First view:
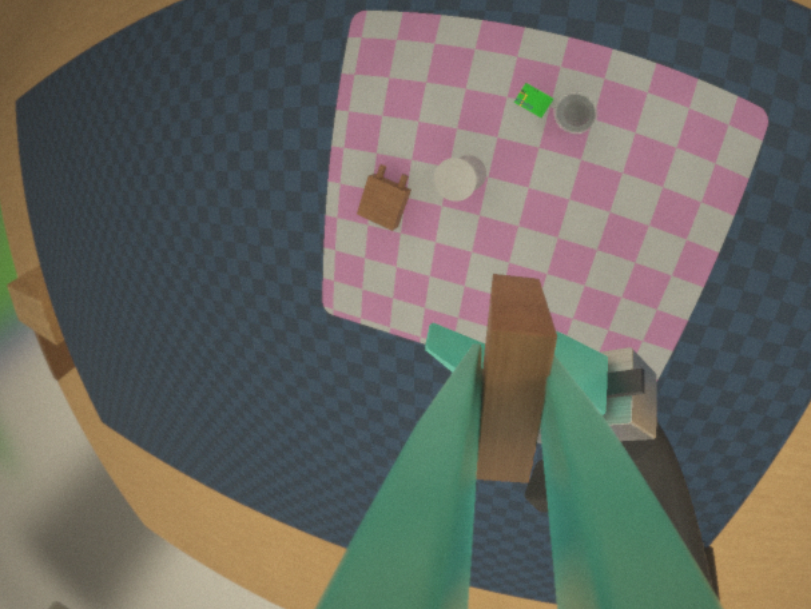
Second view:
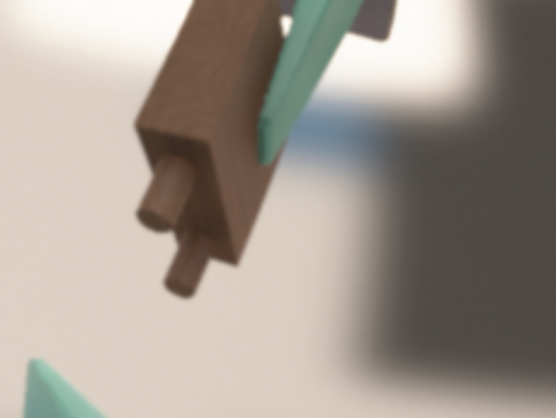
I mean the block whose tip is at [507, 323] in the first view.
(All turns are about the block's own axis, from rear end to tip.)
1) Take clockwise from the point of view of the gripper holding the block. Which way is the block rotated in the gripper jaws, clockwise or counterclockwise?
Clockwise
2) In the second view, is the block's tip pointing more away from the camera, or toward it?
Toward
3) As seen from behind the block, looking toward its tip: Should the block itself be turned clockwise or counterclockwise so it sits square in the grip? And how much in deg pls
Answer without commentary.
6.5 degrees counterclockwise
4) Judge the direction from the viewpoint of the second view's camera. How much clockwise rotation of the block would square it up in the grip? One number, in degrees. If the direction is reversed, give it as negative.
6.5
